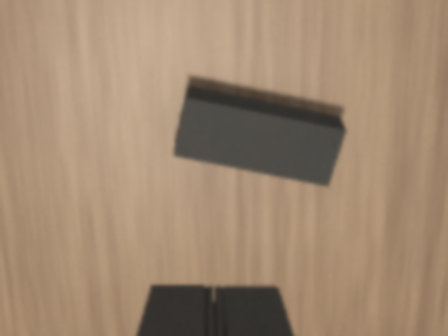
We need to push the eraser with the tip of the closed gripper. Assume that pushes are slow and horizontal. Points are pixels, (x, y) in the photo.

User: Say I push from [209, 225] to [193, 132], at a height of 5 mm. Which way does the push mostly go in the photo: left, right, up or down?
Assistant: up

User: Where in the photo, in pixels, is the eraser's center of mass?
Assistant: [258, 136]

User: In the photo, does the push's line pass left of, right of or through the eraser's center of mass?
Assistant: Left of it

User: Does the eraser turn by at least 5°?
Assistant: Yes.
